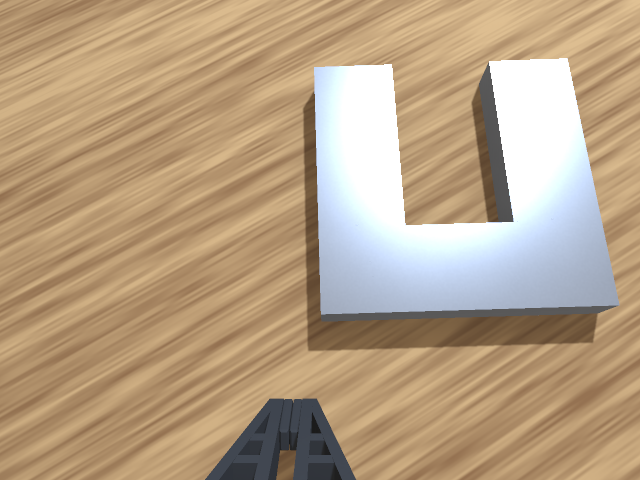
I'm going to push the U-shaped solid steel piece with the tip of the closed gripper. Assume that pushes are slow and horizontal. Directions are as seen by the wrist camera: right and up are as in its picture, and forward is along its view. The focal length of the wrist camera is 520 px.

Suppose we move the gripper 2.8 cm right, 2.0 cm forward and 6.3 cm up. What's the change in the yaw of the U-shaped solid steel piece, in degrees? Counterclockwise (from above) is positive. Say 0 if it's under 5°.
-23
